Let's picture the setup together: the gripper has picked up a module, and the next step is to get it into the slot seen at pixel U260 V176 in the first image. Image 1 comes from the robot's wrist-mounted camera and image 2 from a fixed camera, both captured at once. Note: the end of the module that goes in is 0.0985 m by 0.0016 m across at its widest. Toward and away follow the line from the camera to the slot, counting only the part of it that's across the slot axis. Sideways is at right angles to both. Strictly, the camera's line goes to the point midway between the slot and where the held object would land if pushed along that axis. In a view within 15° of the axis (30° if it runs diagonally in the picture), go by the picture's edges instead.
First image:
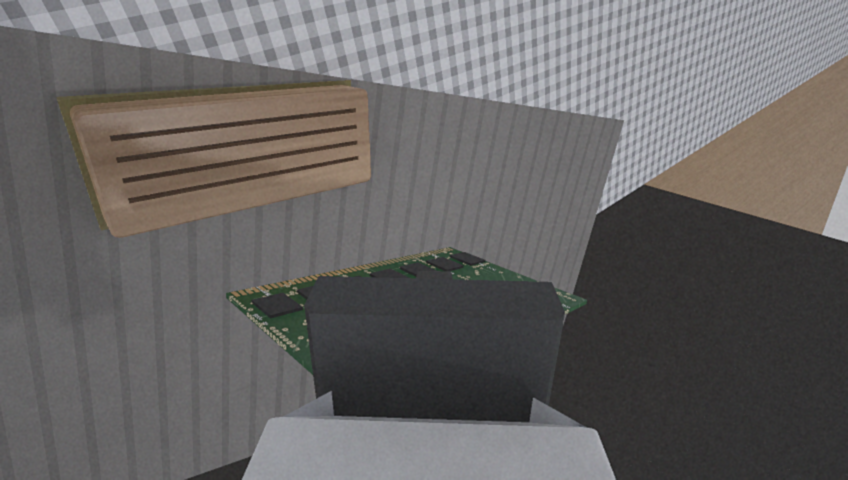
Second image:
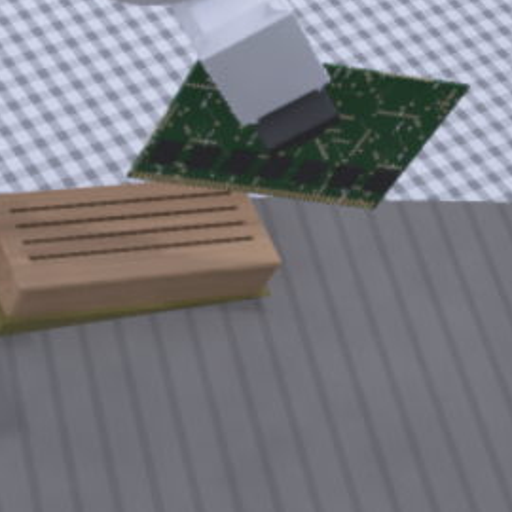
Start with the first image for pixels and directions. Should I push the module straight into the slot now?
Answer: Not yet. Tilt the module's tail end 4.8° left and 2.3° toward the bottom of the picture, pivoting on its leading end. Turn it 10.3° counterclockwise, as seen from its tail end. Move the module 10 mm left and 22 mm toward the top of the picture. Then guide it straight in.

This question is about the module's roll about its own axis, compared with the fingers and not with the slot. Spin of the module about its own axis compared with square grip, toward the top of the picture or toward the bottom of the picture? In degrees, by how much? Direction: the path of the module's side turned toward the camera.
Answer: Up, 10.4°
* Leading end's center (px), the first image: (361, 266)
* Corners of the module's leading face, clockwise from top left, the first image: (234, 290), (445, 247), (445, 251), (234, 295)
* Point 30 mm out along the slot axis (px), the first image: (290, 194)
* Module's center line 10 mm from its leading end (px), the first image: (378, 275)
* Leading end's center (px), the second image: (252, 192)
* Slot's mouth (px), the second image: (143, 248)
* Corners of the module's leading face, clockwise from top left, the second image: (132, 175), (366, 205), (367, 209), (133, 179)
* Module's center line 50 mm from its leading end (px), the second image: (319, 97)
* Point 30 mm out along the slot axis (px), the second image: (171, 201)
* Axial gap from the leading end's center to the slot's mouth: 62 mm
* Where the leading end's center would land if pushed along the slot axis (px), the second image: (187, 290)
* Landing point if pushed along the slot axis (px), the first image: (289, 216)
